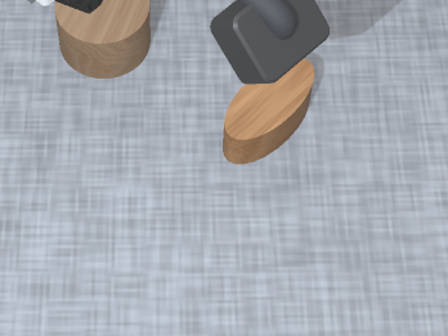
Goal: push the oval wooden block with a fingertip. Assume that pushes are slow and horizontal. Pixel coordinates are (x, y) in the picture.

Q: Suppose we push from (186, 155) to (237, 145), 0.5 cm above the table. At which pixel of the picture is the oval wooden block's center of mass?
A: (268, 110)

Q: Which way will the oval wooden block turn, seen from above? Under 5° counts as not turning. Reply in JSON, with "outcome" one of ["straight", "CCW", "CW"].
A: {"outcome": "CCW"}
